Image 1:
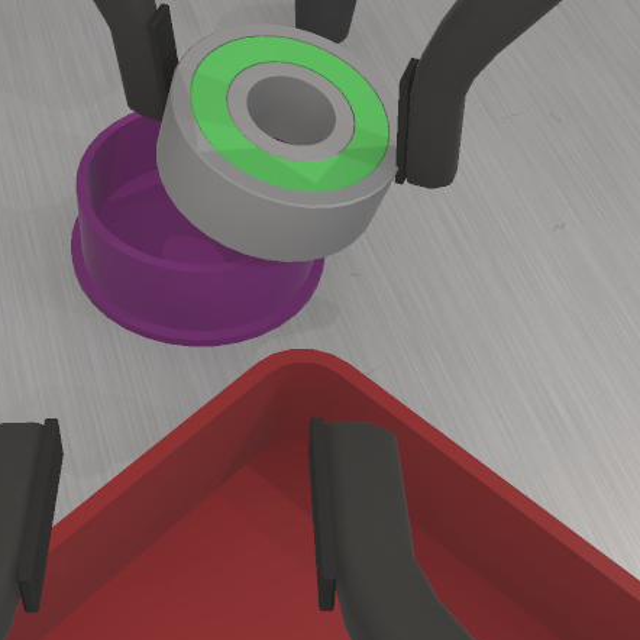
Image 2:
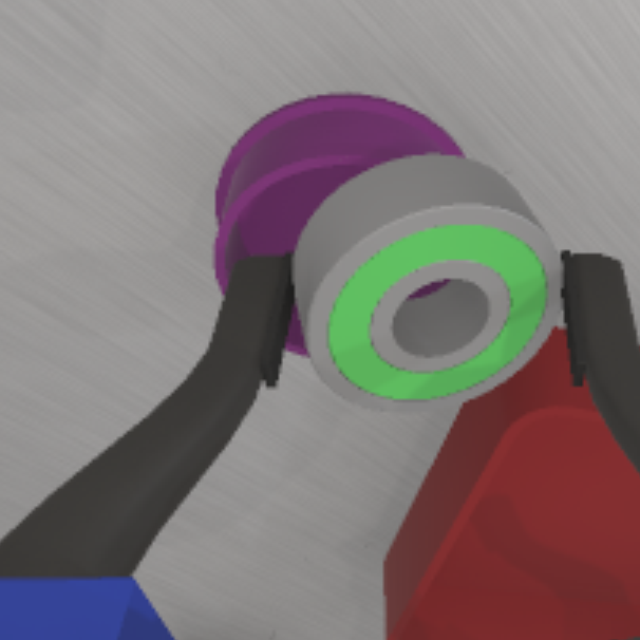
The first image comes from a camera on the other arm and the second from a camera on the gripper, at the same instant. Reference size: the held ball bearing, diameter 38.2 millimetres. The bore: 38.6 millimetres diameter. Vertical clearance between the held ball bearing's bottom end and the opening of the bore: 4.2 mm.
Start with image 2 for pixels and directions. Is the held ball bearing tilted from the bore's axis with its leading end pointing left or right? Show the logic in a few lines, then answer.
Leading end at (417, 262)
10 mm back along its center line: (434, 303)
If it were straight, that would be at (420, 304)
The difference has a component of 14.6 px right
At about 6.89 px/mm, that's 14.6 / 6.89 = 2.1 mm
Its tail end leans asin(2.1 / 10) = 12° that way, so its leading end points left
Answer: left
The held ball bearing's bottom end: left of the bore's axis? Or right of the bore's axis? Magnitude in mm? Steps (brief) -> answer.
Leading end at (417, 262), bore at (348, 268)
Gap along the axis ≈ 4.2 mm
Pushed straight in, it lands at (415, 246)
Its miss has a component of 67.4 px right
Scale that way ≈ 6.28 px/mm
Offset = 67.4 / 6.28 = 10.7 mm
Answer: 10.7 mm right
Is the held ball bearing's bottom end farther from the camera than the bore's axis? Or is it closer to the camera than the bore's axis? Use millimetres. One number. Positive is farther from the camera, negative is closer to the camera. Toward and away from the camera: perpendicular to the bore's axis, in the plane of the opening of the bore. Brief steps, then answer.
Image 2: leading end at (417, 262), bore at (348, 268)
Image 1: leading end at (269, 168), bore at (200, 180)
Let g be the gap along the axis, d the offset away from image 2's camera, and s the offset to the right in image 2
s ≈ 10.7 mm
In image 2 it looks -1.3 mm out along the axis: 0.61 g + 0.79 d - 0.05 s = -1.3
In image 1 it looks 2.3 mm out along the axis: 0.73 g - 0.61 d - 0.31 s = 2.3
Solving: g = 4.2 mm, d = -4.2 mm
Answer: -4.2
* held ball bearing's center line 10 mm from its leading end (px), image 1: (285, 126)
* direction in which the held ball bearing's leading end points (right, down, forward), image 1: [-0.24, 0.48, 0.84]
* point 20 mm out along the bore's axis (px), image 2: (345, 356)
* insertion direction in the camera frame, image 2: [-0.10, -0.60, 0.80]
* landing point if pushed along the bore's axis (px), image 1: (267, 187)
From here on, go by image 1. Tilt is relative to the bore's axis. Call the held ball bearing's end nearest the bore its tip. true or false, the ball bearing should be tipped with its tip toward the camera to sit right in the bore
true
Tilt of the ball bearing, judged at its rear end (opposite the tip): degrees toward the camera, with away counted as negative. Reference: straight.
5°
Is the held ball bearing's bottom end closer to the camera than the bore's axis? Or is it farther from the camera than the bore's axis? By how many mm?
0.7 mm closer
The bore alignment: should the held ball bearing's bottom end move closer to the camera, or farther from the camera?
farther
